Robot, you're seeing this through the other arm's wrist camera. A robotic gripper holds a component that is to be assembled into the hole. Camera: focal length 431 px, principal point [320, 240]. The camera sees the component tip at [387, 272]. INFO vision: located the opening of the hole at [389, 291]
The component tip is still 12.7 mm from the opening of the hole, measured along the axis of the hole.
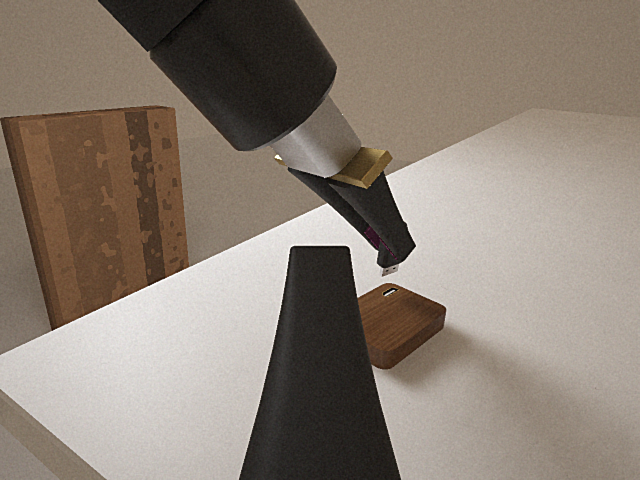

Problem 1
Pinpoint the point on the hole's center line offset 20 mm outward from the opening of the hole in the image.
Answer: [392, 266]

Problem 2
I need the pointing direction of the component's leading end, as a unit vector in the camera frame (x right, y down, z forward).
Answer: [-0.06, 0.83, 0.56]

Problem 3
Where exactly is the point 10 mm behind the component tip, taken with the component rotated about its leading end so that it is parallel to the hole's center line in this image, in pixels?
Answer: [389, 259]

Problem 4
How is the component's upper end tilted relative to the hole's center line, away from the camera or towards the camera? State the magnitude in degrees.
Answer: Towards, 10 degrees

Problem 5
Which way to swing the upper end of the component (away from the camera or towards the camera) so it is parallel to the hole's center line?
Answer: Away

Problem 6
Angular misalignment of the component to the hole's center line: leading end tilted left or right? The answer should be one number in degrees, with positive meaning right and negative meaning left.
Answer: -3

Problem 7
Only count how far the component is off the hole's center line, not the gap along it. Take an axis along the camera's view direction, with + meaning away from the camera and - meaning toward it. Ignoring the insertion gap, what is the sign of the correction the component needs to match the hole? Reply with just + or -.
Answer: -

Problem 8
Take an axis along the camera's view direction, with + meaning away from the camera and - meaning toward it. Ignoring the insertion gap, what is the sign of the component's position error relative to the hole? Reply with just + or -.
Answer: +

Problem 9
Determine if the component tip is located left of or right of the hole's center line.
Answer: Left

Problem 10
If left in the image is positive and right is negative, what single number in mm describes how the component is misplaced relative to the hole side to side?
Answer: +2.9 mm

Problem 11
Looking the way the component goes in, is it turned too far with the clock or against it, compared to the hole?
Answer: With it

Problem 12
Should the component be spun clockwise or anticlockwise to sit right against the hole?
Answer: anticlockwise

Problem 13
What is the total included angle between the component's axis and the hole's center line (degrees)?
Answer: 11 degrees
